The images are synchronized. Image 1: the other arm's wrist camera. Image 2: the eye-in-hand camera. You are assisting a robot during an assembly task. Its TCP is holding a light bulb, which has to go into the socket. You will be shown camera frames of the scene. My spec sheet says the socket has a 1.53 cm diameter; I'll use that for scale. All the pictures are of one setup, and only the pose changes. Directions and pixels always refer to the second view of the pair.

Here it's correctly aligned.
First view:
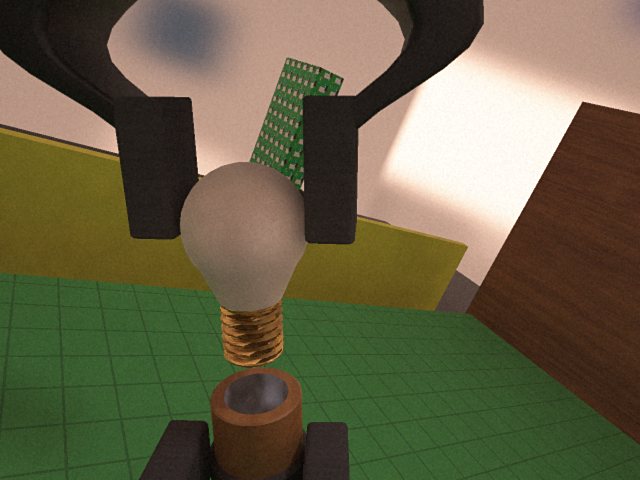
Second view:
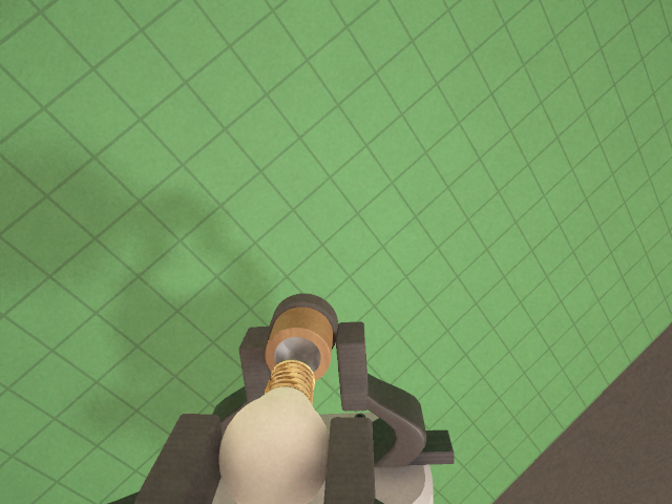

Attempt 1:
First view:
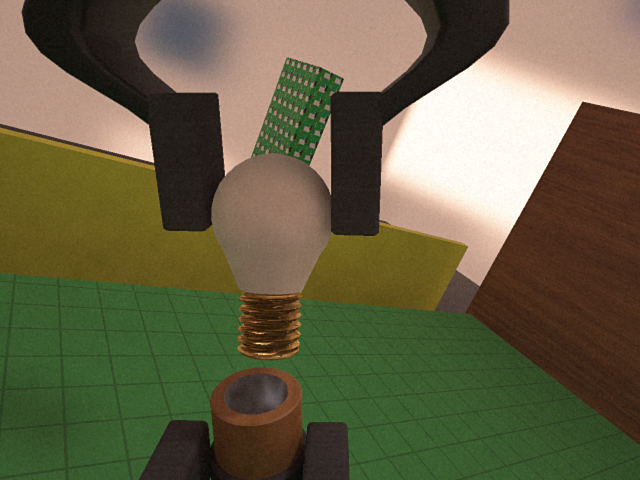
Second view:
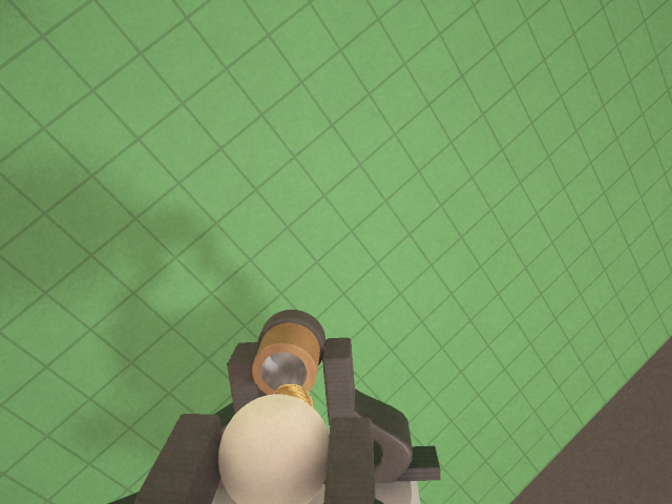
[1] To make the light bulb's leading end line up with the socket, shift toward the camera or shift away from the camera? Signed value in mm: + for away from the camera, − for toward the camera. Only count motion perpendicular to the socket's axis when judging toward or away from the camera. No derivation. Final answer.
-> -1.7

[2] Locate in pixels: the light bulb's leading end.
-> [291, 405]

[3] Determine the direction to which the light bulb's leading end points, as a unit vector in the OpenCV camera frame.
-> [0.01, -0.03, 1.00]

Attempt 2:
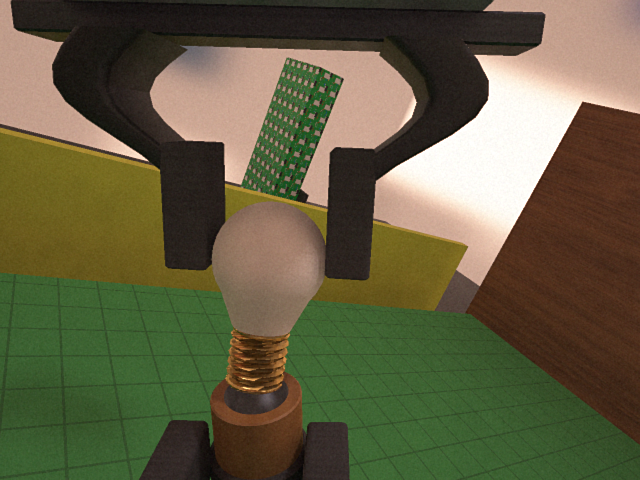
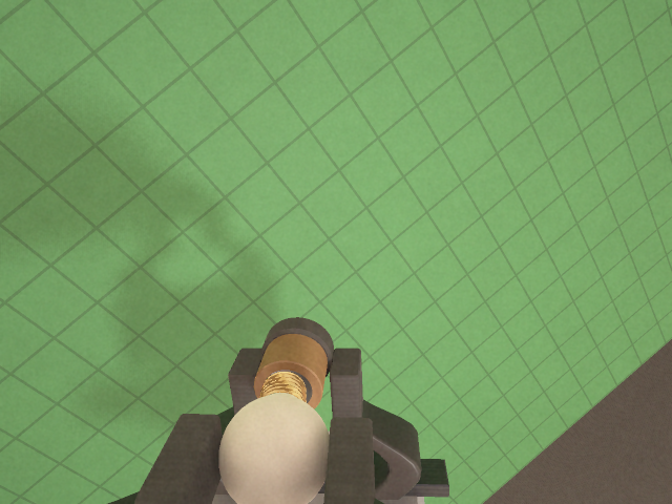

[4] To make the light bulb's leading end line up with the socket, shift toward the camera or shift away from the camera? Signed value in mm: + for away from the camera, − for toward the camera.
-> 1.1

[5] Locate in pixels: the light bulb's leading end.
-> [284, 390]

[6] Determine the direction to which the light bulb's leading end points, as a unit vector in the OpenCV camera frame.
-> [-0.06, -0.19, 0.98]

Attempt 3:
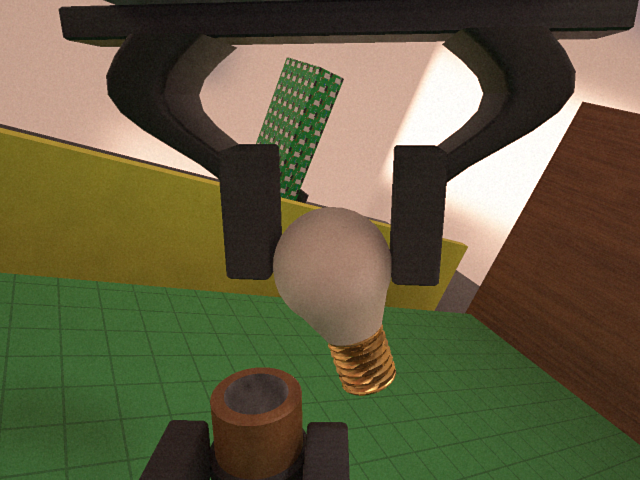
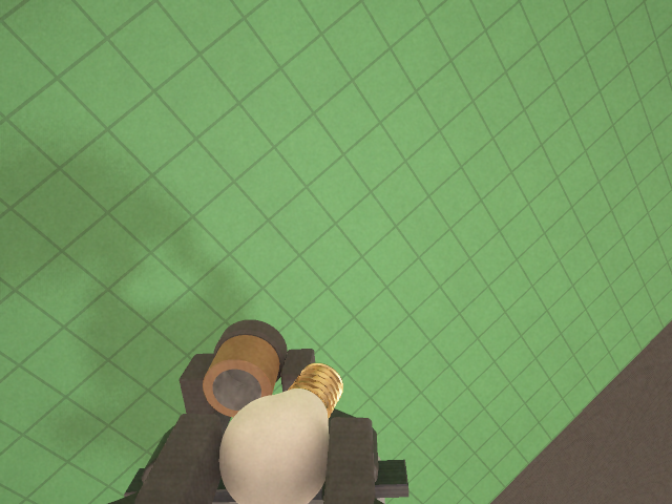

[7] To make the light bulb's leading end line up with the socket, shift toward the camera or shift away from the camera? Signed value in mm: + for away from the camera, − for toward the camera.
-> 12.0

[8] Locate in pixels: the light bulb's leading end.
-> [322, 381]

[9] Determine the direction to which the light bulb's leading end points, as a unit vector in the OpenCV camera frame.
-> [0.33, -0.30, 0.89]

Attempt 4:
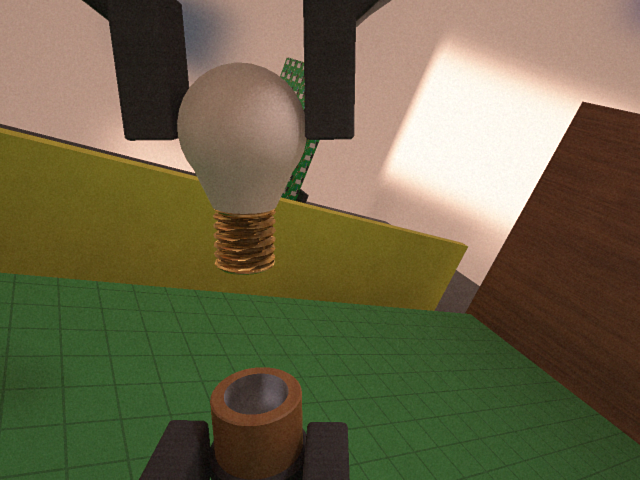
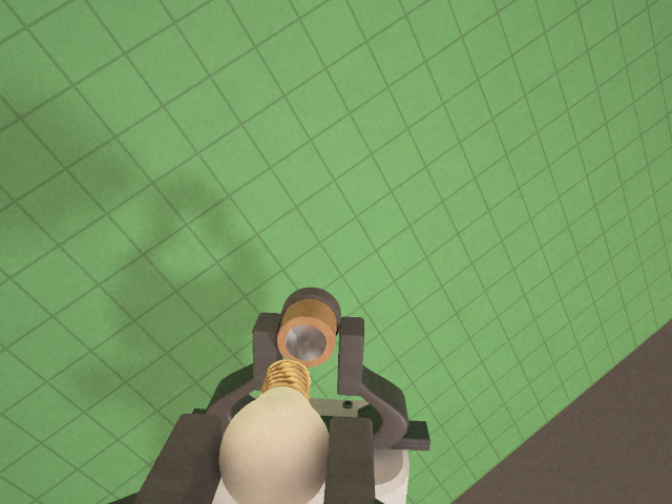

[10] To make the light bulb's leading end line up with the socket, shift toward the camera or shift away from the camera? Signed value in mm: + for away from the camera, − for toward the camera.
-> 5.7

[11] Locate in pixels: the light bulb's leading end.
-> [288, 377]

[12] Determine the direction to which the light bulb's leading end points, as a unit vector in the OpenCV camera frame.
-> [-0.01, -0.34, 0.94]

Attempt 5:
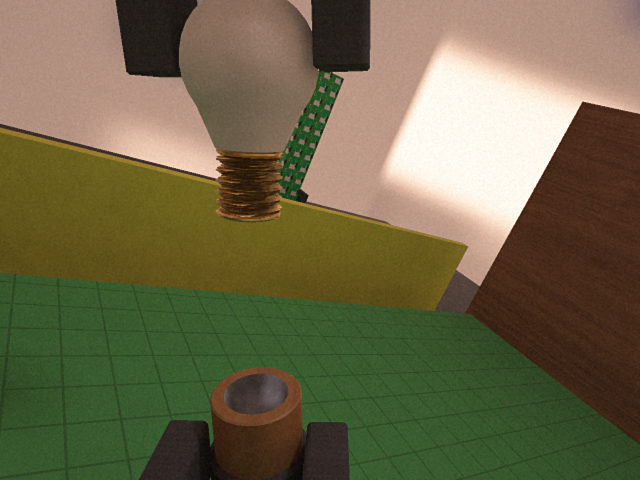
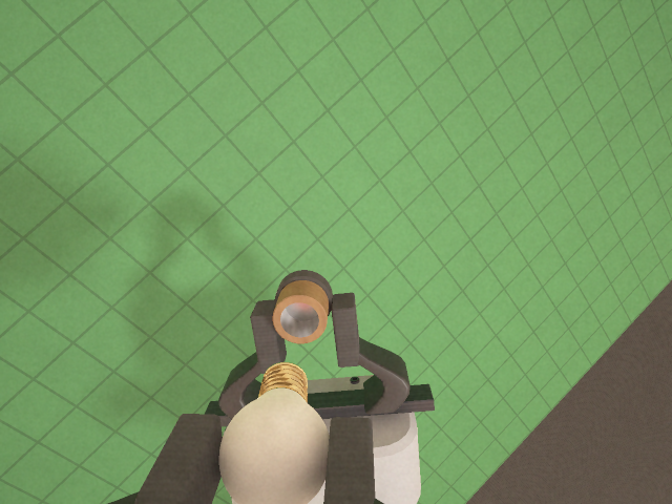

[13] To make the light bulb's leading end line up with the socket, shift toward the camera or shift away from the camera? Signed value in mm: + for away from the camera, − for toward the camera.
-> 2.2

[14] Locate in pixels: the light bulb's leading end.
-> [285, 380]

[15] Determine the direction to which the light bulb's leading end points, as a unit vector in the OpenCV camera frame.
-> [-0.05, -0.30, 0.95]
